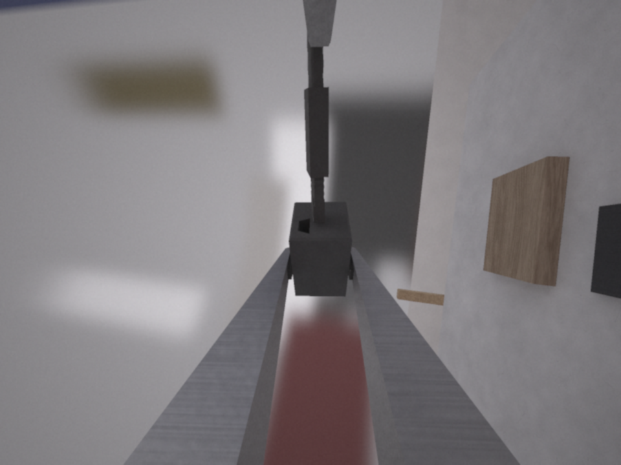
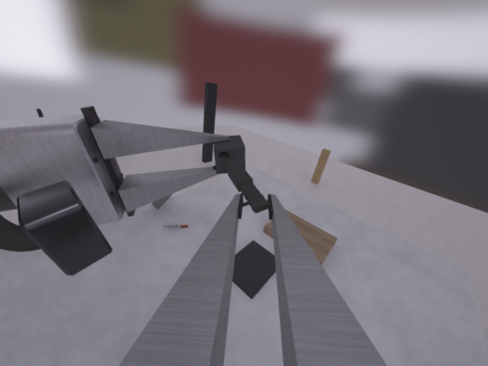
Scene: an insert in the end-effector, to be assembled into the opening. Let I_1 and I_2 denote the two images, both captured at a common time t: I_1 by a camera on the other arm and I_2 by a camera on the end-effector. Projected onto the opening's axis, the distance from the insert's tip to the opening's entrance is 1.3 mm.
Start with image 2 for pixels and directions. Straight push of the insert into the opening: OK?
No. Tilt the insert's back end 12 degrees to the left, pivoting on its tip. Twist it 10 degrees clockwise, as seen from its back end. Shift the insert 3.1 mm to the left and 6.7 mm nearer to the camera. Then slide it straight in.
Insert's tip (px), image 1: (317, 219)
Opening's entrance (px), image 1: (304, 225)
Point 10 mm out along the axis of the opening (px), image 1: (302, 208)
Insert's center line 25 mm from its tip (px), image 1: (316, 166)
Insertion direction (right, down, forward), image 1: [0.03, 0.76, 0.65]
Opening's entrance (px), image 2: (223, 154)
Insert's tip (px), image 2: (227, 160)
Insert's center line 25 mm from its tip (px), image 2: (234, 170)
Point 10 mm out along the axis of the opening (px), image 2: (224, 158)
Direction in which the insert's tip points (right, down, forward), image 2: [-0.33, -0.47, 0.82]
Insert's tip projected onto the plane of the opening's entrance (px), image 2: (227, 160)
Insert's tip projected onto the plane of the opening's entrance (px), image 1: (317, 221)
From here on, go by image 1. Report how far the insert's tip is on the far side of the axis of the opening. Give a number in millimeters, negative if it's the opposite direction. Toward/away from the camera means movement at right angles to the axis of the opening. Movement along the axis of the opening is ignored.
+3.1
